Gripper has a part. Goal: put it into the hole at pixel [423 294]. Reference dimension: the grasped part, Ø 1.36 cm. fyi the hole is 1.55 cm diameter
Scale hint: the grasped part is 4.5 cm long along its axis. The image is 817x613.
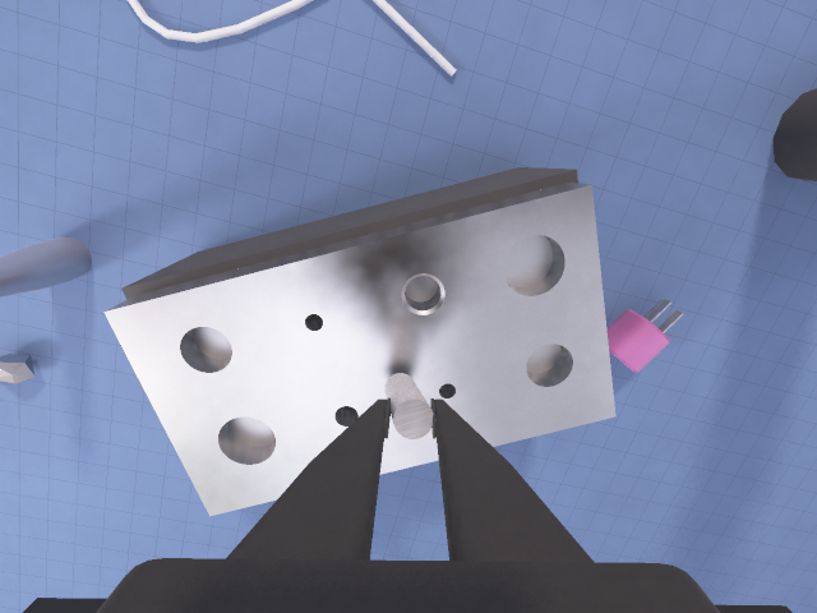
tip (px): [400, 388]
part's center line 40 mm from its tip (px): [412, 415]
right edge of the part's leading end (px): [415, 385]
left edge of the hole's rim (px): [405, 297]
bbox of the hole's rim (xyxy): [405, 277, 441, 311]
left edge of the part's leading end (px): [384, 391]
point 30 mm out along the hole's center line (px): [430, 319]
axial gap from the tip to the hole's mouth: 7.6 mm
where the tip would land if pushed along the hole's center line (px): [399, 380]
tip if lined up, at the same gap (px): [424, 300]
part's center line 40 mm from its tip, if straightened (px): [404, 446]
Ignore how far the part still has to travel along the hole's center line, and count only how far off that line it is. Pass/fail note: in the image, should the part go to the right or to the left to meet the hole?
To the right
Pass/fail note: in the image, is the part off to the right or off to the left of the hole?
Off to the left
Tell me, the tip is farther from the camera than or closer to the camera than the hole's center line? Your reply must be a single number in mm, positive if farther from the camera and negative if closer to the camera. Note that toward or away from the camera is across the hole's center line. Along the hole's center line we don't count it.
38.4
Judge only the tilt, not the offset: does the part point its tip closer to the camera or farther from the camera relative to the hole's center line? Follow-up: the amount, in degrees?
farther, 16°
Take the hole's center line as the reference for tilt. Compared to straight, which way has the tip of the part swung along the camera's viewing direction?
Away from the camera
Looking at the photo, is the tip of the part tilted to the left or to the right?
To the left.
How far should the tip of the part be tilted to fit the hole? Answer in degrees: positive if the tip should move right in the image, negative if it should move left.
+6°
